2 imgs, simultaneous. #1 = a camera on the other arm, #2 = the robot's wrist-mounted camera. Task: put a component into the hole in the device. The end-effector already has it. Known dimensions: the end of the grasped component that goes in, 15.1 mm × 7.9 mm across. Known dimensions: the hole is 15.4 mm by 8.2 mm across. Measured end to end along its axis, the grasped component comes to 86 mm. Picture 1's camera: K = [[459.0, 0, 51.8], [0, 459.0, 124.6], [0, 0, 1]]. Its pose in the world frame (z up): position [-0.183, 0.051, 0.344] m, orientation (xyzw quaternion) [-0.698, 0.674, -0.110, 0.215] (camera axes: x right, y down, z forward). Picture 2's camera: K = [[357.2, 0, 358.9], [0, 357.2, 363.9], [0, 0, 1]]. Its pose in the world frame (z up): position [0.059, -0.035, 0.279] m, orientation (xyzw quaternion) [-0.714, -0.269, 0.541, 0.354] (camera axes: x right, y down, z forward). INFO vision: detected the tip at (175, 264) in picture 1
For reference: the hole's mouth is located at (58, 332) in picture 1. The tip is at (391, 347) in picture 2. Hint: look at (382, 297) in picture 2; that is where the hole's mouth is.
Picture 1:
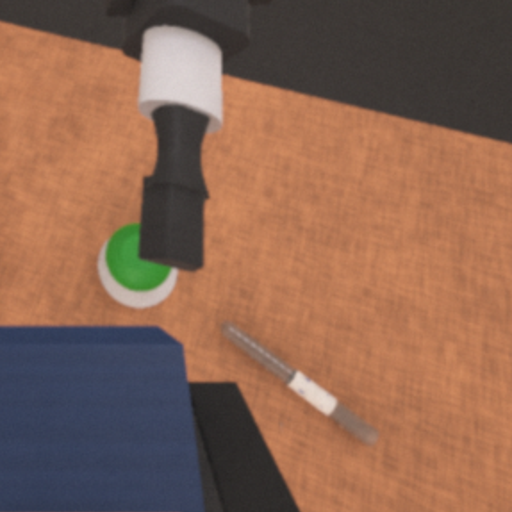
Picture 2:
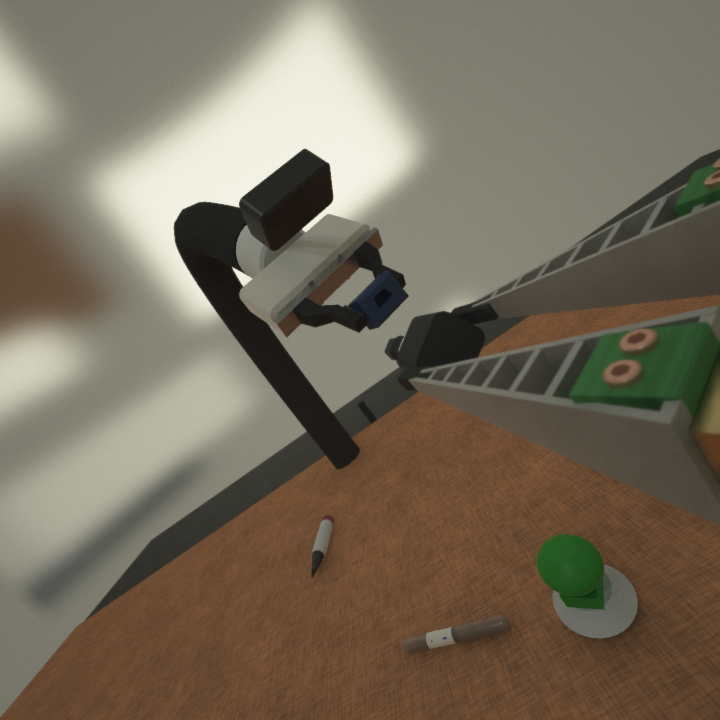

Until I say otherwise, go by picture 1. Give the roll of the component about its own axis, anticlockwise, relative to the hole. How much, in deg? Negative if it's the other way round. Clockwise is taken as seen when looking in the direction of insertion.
23
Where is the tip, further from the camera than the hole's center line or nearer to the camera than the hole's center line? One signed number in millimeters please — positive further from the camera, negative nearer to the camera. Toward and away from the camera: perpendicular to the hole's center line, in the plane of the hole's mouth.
29.0
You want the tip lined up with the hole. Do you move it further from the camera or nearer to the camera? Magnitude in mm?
29.0 mm nearer
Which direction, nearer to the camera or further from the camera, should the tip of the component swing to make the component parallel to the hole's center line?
nearer
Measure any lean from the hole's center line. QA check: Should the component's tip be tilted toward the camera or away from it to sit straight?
The tip should be tilted 2° toward the camera.
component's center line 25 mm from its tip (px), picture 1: (178, 159)
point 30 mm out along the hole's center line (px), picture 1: (57, 156)
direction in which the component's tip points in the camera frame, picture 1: [-0.15, 0.89, -0.44]
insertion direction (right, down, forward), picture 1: [0.00, 0.87, -0.49]
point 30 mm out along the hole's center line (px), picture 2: (402, 288)
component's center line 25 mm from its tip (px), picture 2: (404, 348)
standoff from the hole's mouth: 15.9 mm
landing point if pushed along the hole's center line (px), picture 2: (381, 348)
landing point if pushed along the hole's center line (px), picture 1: (185, 344)
